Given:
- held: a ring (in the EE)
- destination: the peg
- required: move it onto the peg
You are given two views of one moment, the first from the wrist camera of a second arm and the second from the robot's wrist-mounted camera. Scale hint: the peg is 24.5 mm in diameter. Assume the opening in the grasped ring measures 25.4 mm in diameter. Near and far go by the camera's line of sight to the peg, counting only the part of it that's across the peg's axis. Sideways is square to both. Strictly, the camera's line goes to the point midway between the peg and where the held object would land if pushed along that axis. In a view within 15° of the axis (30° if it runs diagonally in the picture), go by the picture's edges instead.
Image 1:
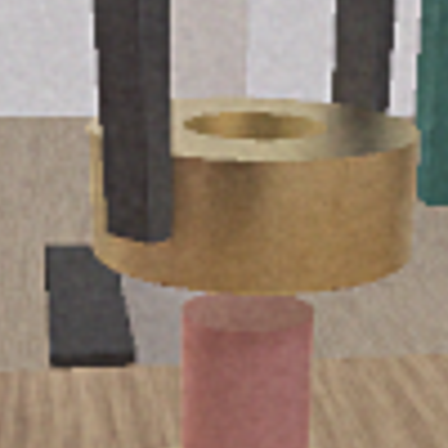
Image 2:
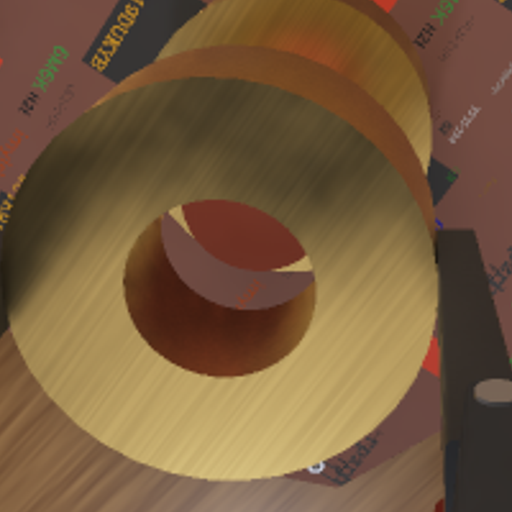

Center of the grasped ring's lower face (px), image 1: (253, 246)
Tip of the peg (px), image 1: (247, 309)
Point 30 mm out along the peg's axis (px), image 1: (250, 147)
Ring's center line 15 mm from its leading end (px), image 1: (254, 164)
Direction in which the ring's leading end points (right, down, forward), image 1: [-0.03, 0.92, 0.38]
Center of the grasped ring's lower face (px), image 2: (245, 232)
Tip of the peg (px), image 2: (256, 200)
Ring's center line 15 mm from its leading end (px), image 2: (228, 270)
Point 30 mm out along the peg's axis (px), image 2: (224, 272)
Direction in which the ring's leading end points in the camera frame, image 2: [0.00, -0.30, 0.95]
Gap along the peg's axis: 12.2 mm
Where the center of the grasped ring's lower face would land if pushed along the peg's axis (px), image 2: (257, 206)
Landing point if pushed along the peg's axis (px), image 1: (251, 310)

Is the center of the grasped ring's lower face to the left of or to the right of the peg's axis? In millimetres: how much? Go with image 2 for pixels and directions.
0.5 mm right
